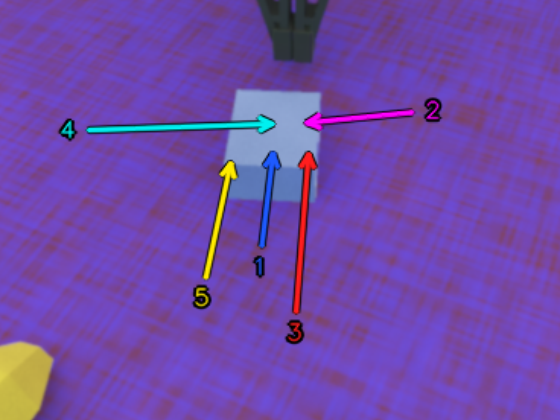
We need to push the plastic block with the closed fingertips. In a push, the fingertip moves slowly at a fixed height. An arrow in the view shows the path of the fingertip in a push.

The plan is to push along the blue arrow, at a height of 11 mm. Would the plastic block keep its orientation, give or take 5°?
Yes.
